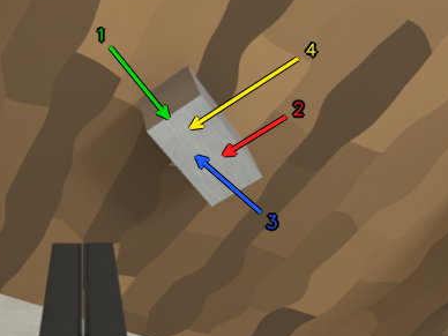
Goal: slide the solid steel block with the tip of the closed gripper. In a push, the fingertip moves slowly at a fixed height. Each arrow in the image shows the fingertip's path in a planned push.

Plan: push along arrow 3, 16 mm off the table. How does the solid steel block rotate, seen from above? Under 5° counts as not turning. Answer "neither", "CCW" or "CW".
CW
